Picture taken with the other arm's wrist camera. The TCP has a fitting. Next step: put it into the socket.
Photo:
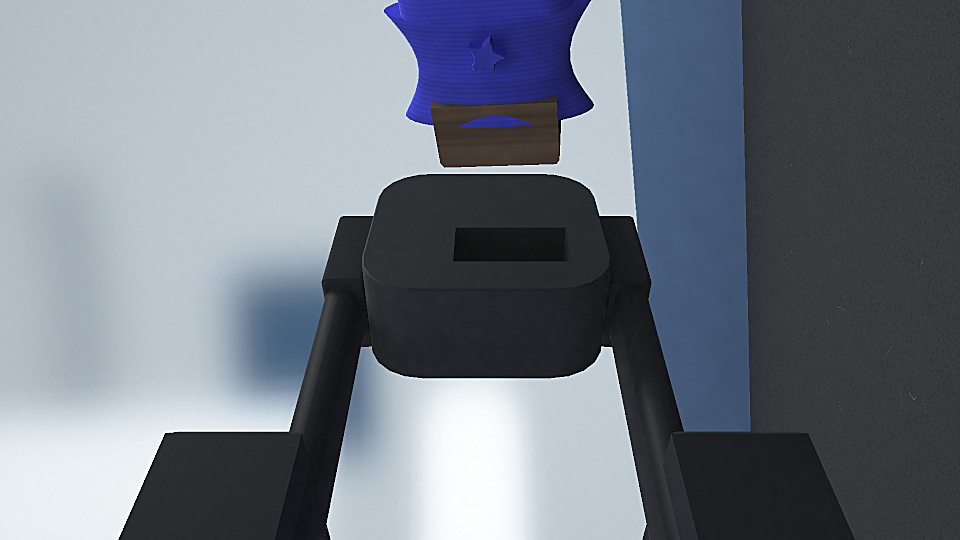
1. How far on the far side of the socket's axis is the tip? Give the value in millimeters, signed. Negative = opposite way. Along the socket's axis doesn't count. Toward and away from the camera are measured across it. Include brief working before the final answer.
Tip at [502, 149], socket at [511, 243]
Gap along the axis ≈ 14.6 mm
Pushed straight in, it lands at [501, 239]
Its miss has a component of 4.1 px away from the camera
Scale that way ≈ 3.48 px/mm
Offset = 4.1 / 3.48 = 1.2 mm
Answer: 1.2
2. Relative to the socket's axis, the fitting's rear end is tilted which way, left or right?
left
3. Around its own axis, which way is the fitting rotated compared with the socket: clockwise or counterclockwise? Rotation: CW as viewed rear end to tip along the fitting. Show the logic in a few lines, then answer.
Across its tip, its midline runs from [448, 151] to [557, 147]
Matched to the socket, that would run from [448, 154] to [557, 143]
So it's rolled about 6° clockwise
Answer: clockwise
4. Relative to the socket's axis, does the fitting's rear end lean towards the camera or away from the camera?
towards
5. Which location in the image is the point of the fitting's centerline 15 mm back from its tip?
[491, 46]
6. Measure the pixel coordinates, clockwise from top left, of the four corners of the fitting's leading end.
[452, 135], [558, 131], [556, 164], [444, 167]
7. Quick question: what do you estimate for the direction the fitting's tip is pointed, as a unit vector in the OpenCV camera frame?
[0.11, 0.73, 0.68]
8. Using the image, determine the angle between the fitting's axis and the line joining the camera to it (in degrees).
57
